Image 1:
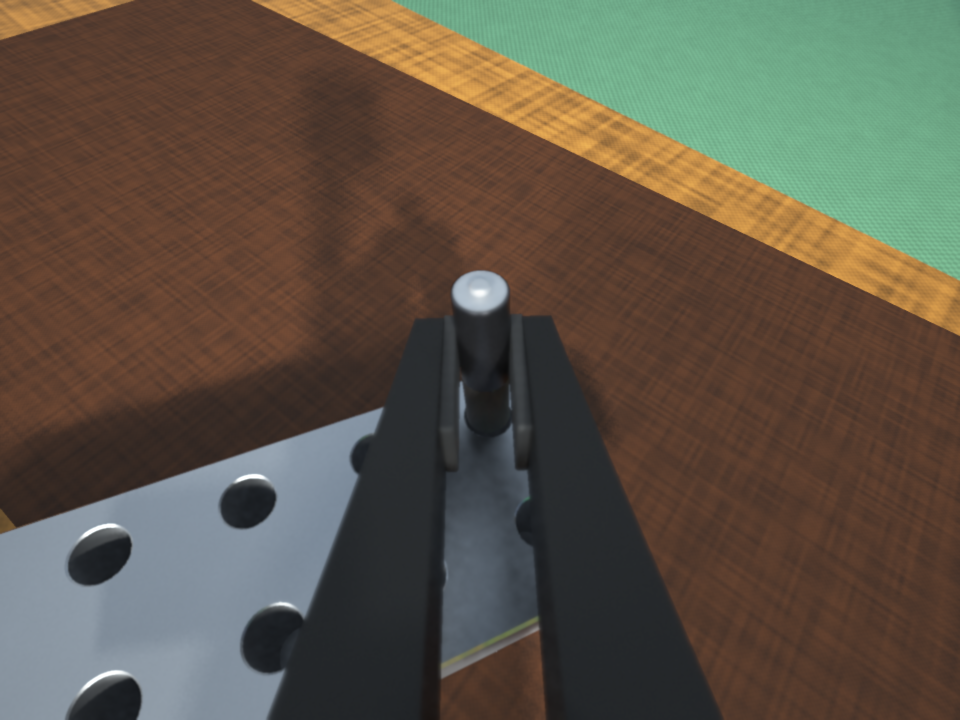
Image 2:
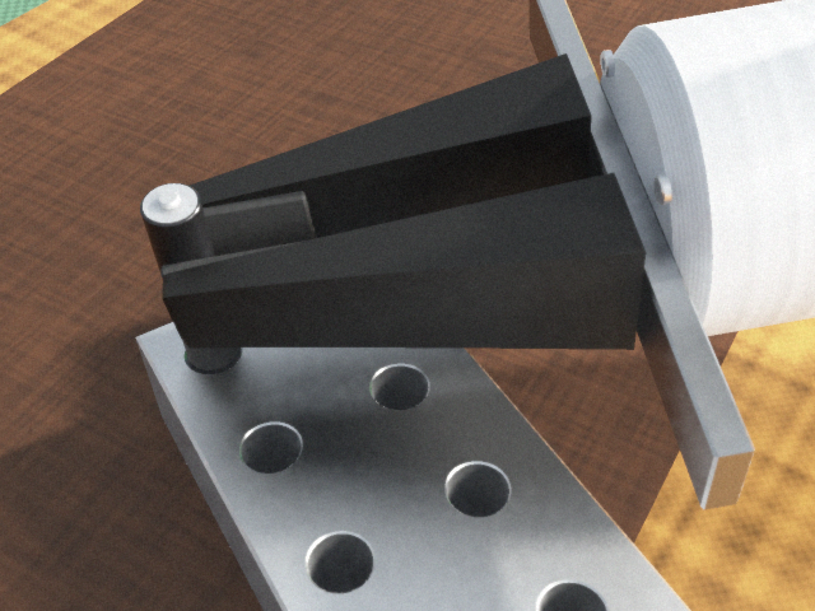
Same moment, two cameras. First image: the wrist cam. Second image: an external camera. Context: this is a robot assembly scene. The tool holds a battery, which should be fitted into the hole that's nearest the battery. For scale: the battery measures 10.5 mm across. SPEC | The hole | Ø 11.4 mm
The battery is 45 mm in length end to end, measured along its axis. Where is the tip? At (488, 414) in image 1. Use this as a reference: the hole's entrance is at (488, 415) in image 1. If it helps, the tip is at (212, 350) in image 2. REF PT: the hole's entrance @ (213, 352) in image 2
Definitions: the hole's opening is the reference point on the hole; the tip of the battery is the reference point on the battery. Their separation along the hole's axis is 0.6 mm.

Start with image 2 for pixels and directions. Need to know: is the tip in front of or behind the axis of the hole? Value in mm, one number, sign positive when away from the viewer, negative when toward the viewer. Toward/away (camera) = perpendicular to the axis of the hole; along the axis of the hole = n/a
-0.1

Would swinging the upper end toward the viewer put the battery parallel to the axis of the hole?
No

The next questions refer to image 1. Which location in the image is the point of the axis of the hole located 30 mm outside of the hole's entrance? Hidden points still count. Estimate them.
(499, 341)

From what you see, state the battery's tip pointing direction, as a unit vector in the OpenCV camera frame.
[0.04, 0.56, 0.82]

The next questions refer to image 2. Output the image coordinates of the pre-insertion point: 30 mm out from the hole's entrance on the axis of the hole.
(186, 246)

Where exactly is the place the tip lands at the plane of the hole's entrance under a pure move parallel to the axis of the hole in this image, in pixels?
(213, 352)

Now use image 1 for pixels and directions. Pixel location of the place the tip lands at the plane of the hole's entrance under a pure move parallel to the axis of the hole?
(488, 415)
